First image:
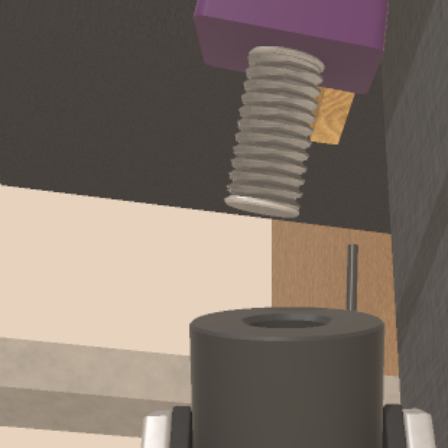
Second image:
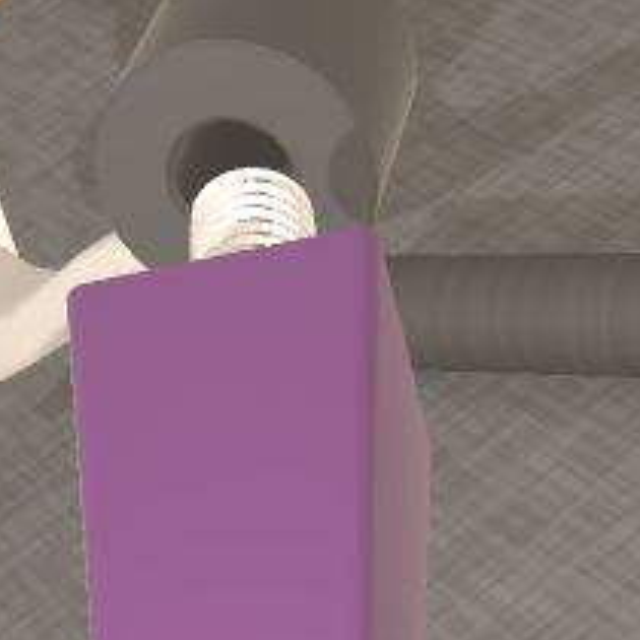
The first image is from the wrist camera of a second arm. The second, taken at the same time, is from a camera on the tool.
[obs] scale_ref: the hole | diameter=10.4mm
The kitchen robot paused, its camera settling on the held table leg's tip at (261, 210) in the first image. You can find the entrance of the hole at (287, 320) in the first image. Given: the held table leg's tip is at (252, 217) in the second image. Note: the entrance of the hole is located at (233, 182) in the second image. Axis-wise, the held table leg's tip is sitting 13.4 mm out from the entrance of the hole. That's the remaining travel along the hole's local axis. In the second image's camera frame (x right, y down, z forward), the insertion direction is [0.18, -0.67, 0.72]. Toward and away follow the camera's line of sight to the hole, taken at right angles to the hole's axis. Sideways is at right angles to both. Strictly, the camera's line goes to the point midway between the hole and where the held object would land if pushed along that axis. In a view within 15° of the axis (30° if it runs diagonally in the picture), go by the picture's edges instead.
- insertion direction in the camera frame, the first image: [0.00, 0.96, 0.27]
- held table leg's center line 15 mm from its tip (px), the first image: (281, 90)
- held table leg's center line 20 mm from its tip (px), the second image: (255, 386)
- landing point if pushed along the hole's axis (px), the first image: (262, 314)
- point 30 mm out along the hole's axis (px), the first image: (285, 68)
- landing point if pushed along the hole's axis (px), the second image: (284, 139)
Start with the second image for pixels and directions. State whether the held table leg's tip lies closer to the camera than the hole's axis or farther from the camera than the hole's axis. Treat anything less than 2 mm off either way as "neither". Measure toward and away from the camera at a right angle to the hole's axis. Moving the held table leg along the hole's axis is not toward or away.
closer
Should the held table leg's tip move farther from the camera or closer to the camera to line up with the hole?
farther
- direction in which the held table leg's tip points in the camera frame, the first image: [-0.17, 0.98, 0.10]
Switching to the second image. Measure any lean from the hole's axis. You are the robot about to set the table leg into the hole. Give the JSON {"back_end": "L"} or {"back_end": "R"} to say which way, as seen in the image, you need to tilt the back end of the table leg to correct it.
{"back_end": "L"}
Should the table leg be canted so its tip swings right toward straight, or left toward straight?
Right
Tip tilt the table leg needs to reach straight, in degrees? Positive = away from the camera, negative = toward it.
+3°
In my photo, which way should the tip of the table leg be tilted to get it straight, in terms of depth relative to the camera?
Away from the camera
